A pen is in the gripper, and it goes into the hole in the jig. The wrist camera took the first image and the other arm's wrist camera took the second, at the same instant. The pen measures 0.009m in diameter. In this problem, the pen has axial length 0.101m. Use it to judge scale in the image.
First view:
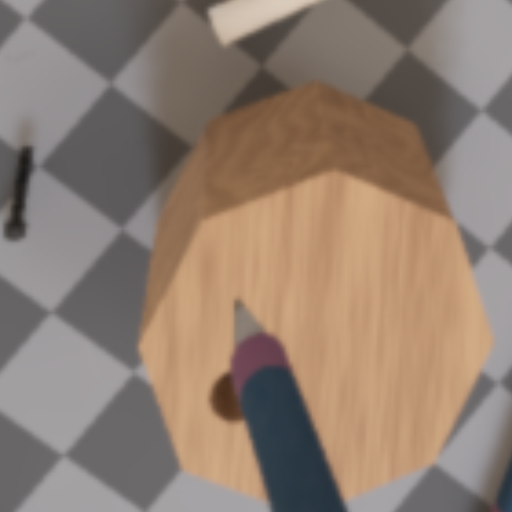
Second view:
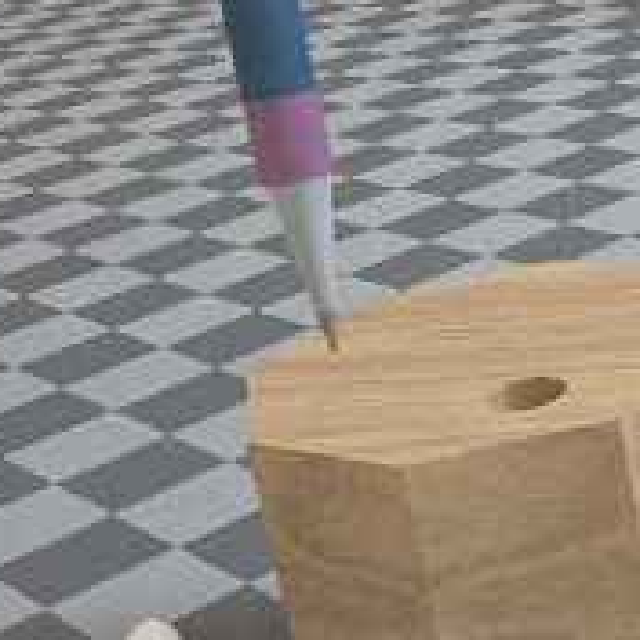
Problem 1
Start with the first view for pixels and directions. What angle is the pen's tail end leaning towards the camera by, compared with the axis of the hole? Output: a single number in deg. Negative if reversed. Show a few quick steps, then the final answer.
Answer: Leading end at [237, 300]
50 mm back along its center line: [294, 467]
If it were straight, that would be at [238, 493]
The difference has a component of 17.5 px towards the camera
At about 7.14 px/mm, that's 17.5 / 7.14 = 2.5 mm
Its tail end leans asin(2.5 / 50) = 3° that way, so its leading end points away from the camera
So: 3
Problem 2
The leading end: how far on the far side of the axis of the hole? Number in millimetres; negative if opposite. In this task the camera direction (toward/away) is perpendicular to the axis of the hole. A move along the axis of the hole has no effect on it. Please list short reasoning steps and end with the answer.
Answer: The first view: leading end at [237, 300], hole at [236, 396]
The second view: leading end at [335, 350], hole at [525, 394]
Let g be the gap along the axis, d the offset away from the first view's camera, and s the offset to the right in the first view
s ≈ 0.2 mm
In the first view it looks -14.7 mm out along the axis: 0.53 g + 0.85 d = -14.7
In the second view it looks 9.8 mm out along the axis: 0.93 g - 0.1 d + 0.36 s = 9.8
Solving: g = 8.1 mm, d = -22.3 mm
So: -22.3
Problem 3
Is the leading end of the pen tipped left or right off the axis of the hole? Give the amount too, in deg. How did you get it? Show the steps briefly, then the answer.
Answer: Leading end at [237, 300]
50 mm back along its center line: [294, 467]
If it were straight, that would be at [238, 493]
The difference has a component of 56.3 px right
At about 7.52 px/mm, that's 56.3 / 7.52 = 7.5 mm
Its tail end leans asin(7.5 / 50) = 9° that way, so its leading end points left
So: 9° left
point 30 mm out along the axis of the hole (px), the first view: [237, 509]
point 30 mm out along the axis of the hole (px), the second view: [479, 157]
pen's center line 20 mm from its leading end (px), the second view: [300, 188]
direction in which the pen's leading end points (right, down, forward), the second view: [0.18, 0.97, 0.15]
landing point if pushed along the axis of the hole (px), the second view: [348, 411]
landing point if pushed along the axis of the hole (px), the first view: [237, 277]
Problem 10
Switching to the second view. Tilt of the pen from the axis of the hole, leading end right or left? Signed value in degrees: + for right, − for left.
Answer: 0
